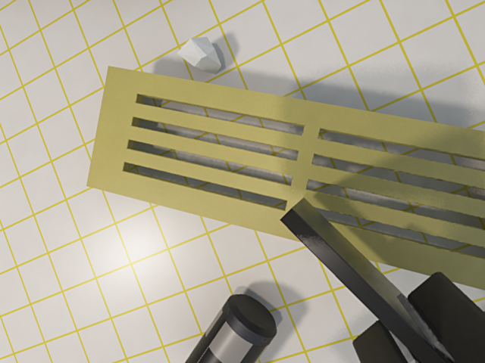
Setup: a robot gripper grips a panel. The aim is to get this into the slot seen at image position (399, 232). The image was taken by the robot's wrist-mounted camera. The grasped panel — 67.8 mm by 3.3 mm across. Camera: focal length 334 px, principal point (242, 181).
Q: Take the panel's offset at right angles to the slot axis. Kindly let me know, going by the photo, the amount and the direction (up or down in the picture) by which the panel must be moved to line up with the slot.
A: Up, 12.4 mm

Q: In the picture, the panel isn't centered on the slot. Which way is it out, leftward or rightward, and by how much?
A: Leftward, 9.0 mm

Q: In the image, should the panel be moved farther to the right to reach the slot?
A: Yes

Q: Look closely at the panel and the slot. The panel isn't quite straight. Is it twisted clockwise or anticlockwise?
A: clockwise

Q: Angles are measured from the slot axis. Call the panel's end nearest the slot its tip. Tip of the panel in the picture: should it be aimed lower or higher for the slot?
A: higher

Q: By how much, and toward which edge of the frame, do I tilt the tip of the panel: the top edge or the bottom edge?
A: 2° toward the top edge
